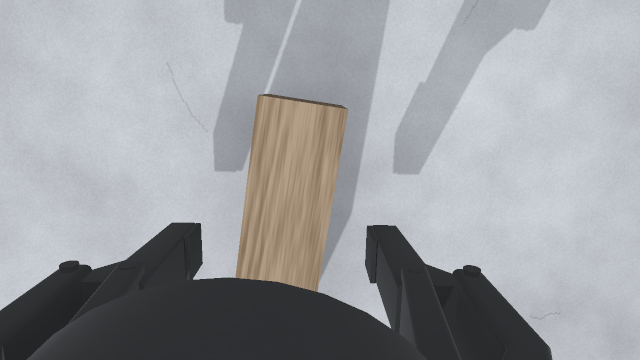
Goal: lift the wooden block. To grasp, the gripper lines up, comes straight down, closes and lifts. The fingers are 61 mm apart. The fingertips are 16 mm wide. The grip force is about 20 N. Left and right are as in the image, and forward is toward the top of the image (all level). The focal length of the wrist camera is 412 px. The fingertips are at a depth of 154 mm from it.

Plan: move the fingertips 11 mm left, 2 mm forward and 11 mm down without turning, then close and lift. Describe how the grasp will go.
It's held firmly, and lifts cleanly.

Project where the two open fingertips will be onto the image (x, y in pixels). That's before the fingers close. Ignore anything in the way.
[180, 228] and [334, 230]

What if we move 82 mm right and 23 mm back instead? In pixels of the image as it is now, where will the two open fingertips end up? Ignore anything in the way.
[417, 296] and [573, 298]

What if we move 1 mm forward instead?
[202, 240] and [365, 242]
